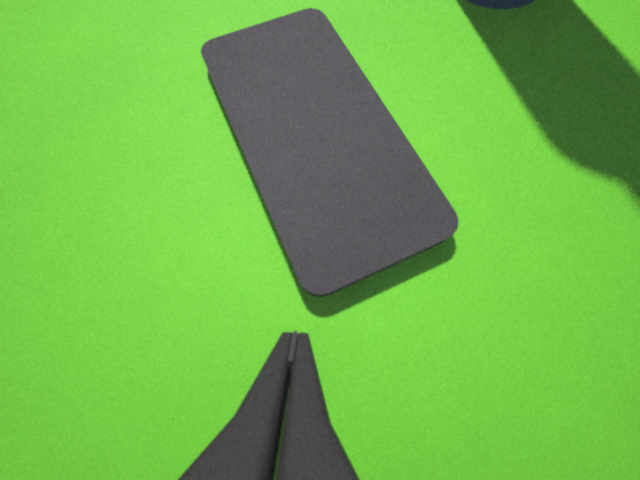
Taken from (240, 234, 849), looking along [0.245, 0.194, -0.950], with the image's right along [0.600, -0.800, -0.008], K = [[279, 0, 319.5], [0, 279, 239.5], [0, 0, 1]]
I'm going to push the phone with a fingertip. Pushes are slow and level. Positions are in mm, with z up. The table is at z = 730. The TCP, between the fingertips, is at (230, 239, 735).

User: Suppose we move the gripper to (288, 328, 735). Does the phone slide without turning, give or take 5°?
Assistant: Yes
